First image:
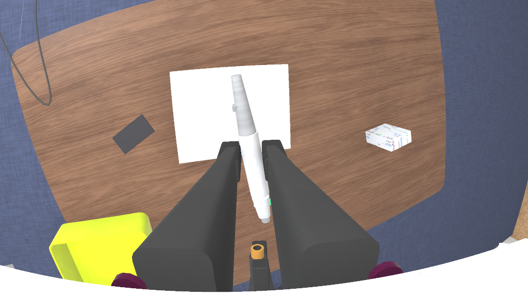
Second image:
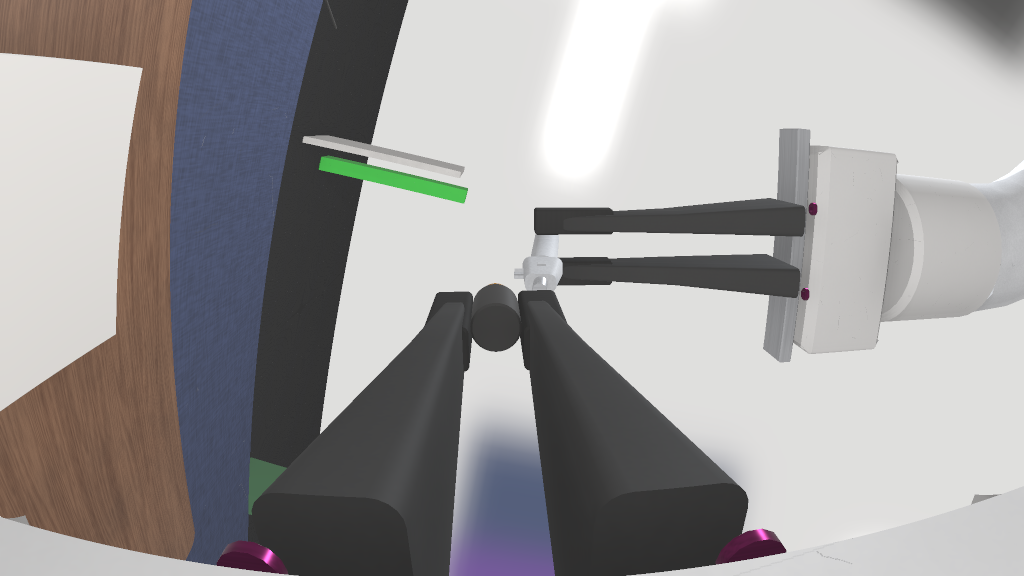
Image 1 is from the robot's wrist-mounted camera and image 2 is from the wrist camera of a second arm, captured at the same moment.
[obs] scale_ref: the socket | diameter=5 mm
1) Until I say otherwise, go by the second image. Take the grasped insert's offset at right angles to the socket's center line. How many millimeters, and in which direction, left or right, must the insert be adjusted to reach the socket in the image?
12.4 mm, left
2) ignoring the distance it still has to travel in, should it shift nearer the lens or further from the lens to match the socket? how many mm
nearer the lens, 7.2 mm
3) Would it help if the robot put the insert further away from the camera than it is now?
No
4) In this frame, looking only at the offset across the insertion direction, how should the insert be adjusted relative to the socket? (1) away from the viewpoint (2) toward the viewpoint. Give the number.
2
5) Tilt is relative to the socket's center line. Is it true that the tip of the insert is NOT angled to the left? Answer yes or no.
no
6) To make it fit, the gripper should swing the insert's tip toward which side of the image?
Right
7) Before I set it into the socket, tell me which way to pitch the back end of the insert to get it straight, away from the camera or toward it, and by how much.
Away from the camera by 7°
